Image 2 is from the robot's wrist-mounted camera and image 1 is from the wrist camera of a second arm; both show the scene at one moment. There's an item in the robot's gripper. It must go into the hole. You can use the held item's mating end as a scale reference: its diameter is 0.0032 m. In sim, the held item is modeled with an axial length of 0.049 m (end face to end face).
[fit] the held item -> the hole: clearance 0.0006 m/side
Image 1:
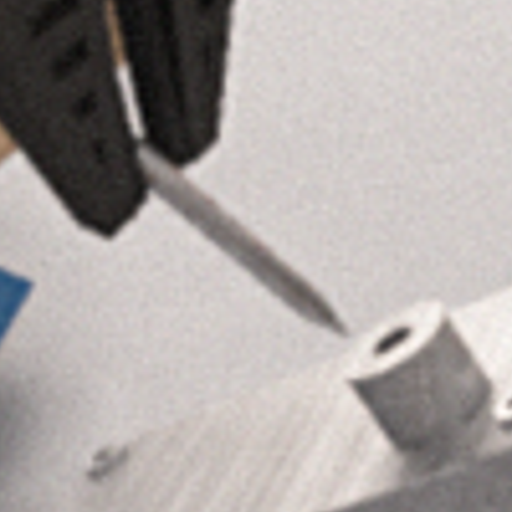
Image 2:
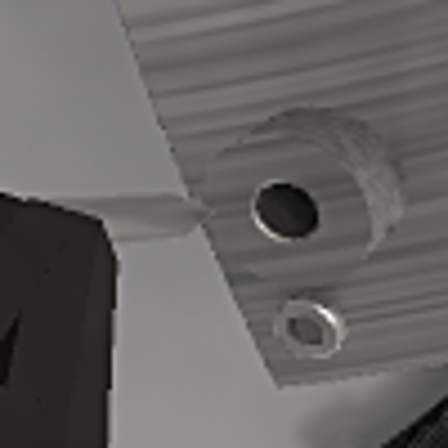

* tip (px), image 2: (211, 212)
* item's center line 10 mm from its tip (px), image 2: (126, 219)
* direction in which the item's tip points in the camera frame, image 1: [0.70, 0.63, 0.34]
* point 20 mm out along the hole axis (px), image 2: (176, 298)
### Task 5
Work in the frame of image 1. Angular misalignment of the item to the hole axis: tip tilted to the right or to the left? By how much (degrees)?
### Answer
right, 15 degrees
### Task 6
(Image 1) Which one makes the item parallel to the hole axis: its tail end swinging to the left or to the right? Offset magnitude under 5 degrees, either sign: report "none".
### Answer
right
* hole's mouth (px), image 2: (285, 212)
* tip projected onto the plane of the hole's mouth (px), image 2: (230, 198)
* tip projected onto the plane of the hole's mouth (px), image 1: (368, 365)
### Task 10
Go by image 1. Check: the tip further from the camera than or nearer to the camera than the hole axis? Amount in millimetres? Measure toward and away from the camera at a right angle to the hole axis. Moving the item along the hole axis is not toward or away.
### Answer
nearer, 2.1 mm
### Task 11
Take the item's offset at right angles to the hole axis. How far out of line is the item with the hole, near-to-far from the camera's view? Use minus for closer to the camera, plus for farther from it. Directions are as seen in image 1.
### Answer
-2.1 mm
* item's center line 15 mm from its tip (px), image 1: (234, 239)
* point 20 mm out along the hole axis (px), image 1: (283, 180)
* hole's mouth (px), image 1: (392, 340)
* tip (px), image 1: (347, 335)
